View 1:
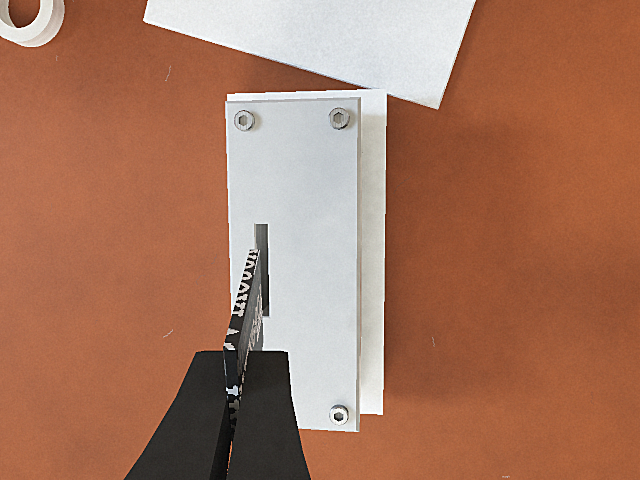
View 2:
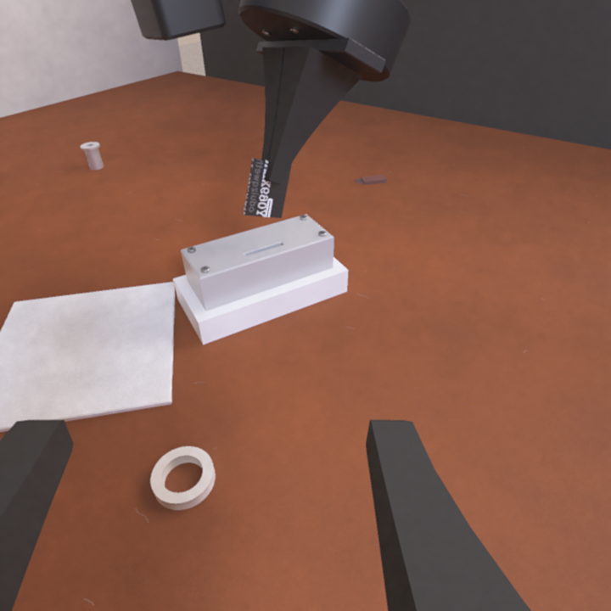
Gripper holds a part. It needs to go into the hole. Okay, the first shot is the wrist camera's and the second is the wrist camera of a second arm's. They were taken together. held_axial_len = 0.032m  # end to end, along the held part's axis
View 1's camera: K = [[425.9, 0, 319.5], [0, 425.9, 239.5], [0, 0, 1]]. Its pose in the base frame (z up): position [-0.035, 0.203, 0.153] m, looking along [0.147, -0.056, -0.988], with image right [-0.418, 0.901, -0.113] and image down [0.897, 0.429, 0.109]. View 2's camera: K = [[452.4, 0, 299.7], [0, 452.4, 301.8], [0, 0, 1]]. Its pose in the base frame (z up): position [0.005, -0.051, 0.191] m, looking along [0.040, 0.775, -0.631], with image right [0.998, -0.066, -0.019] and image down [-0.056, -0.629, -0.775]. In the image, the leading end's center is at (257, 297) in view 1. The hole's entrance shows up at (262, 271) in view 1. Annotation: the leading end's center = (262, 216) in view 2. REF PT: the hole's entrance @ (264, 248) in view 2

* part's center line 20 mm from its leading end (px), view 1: (245, 358)
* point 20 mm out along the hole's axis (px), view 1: (240, 287)
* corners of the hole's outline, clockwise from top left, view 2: (244, 253), (281, 242), (283, 244), (246, 255)
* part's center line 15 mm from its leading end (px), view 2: (267, 191)
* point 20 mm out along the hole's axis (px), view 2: (261, 219)
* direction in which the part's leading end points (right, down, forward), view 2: [-0.20, 0.90, 0.38]
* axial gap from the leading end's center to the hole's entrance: 20 mm
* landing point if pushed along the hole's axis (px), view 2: (265, 244)
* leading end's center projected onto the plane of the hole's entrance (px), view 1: (276, 279)

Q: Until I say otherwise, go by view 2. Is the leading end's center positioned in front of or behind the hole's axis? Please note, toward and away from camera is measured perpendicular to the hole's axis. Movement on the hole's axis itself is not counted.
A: behind

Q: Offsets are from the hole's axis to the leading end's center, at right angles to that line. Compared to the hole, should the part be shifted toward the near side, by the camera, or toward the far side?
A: Toward the near side, 4 mm.

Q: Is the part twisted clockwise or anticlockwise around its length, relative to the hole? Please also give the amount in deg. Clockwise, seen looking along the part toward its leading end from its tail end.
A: 2° clockwise

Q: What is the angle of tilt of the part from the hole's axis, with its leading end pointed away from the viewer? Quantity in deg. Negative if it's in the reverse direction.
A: -15

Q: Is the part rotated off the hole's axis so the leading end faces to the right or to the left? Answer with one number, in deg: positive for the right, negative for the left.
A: -14

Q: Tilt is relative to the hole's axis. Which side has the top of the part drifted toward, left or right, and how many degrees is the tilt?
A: Right, 14°

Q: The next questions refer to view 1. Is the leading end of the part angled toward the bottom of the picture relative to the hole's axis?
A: no

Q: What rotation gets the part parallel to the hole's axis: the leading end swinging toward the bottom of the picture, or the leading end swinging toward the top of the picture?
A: down
